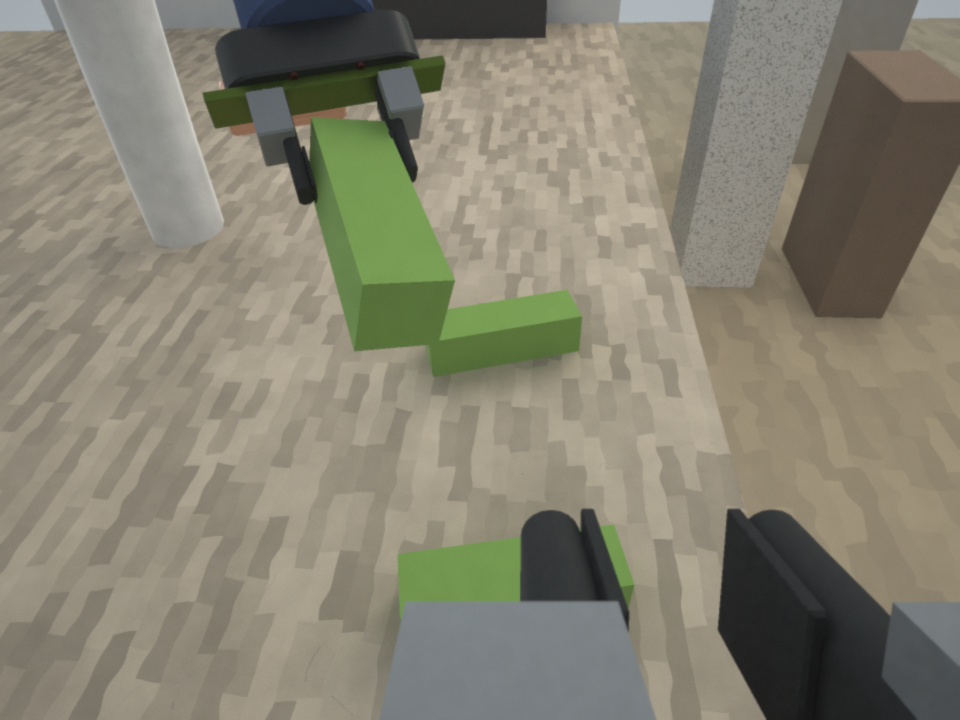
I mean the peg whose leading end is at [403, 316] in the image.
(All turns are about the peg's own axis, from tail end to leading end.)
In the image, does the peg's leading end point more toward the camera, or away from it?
Toward
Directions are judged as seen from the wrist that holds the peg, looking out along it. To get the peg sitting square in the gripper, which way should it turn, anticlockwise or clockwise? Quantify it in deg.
Clockwise, 13 degrees
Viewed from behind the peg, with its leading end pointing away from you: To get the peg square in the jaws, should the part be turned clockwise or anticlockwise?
Clockwise
